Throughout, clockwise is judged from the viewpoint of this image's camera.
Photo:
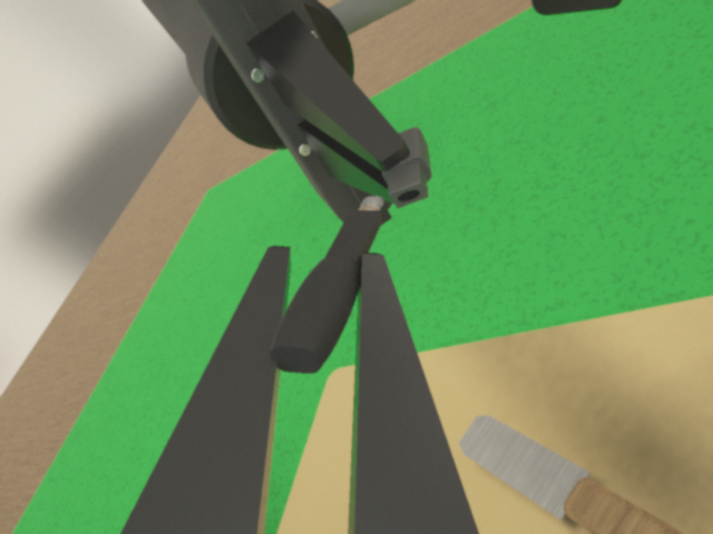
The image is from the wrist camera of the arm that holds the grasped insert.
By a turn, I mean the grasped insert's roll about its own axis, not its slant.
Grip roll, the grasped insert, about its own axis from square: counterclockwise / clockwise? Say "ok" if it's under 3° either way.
counterclockwise
